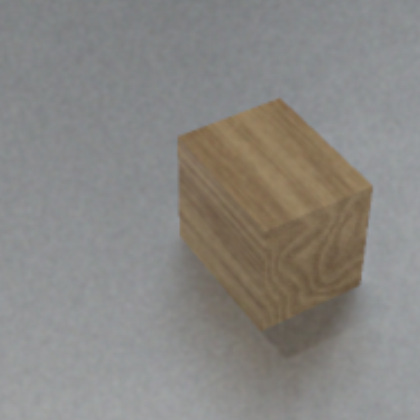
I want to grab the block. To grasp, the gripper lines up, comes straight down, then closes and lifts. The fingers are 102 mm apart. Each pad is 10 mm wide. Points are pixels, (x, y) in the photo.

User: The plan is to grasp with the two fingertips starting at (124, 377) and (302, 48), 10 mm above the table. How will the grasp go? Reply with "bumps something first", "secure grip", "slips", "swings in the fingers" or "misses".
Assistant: slips
